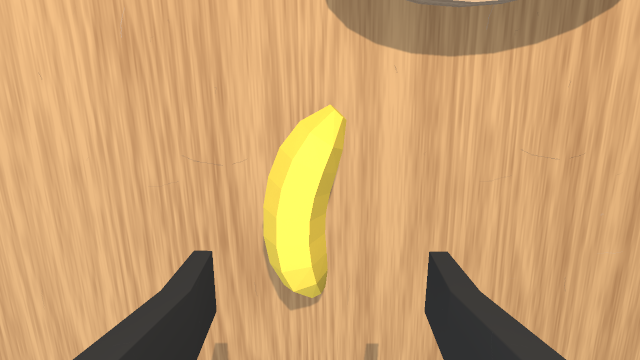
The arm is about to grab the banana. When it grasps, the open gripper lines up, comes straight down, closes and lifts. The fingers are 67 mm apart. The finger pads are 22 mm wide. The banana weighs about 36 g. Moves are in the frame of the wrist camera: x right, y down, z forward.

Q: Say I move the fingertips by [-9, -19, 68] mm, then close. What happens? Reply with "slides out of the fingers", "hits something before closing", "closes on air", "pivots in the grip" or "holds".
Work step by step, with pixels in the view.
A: Open fingertips: [229, 208] and [371, 208]
Their height above the table: 6 mm
Way in: clear.
The fingers overlap it by 19 mm from their tips.
Width at the pads: 29 mm
Once gripped, the pads press on it about 5° from head-on.
Weight: about 36 g
Center of mass: [301, 209], 4 mm horizontally from the middle of where it's gripped
The pads can hold that.
Answer: holds
